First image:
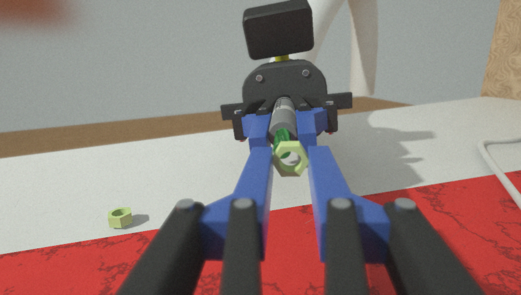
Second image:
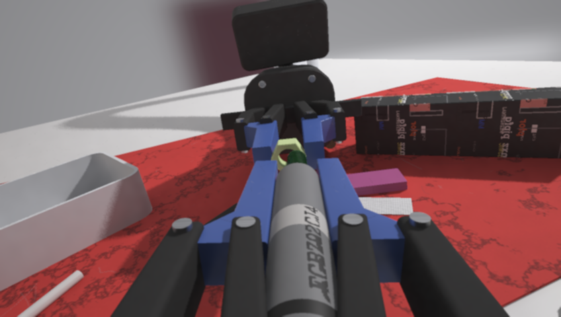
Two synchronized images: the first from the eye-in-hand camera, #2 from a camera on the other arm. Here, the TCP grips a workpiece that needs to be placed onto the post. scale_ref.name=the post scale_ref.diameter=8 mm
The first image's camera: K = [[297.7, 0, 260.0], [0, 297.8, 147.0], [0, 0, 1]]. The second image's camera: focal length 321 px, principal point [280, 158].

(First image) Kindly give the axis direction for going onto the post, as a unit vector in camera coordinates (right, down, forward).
[0.09, -0.34, 0.94]
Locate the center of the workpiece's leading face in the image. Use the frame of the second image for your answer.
[288, 158]
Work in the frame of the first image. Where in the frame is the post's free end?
[282, 150]
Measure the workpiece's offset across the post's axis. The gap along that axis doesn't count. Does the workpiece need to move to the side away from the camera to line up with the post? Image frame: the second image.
No
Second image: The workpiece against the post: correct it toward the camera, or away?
toward the camera
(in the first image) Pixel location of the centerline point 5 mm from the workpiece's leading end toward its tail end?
[290, 160]
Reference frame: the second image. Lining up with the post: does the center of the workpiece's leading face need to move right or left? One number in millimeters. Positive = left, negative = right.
-3.3
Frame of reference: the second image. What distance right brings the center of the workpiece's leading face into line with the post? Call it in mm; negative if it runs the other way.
3.3
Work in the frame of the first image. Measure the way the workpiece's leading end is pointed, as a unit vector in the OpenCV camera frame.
[0.09, -0.34, 0.94]
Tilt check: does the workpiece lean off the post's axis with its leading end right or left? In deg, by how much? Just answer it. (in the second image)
0.0°
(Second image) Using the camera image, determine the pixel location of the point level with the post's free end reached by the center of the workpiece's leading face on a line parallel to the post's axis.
[288, 161]
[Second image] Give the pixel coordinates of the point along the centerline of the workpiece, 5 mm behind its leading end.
[288, 154]
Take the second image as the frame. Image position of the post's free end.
[296, 158]
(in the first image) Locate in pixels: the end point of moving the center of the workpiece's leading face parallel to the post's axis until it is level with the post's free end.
[290, 152]
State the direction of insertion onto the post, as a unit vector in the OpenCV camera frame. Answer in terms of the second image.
[-0.03, 0.36, -0.93]
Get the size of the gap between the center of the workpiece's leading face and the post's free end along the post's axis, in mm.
3.5 mm
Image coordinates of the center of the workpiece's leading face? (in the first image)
[290, 155]
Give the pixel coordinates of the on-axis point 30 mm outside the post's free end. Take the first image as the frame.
[280, 182]
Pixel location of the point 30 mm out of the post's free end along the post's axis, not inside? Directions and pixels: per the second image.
[295, 136]
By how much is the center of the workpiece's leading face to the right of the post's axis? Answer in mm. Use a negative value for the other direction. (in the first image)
3.5
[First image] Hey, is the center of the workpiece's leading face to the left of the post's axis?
no
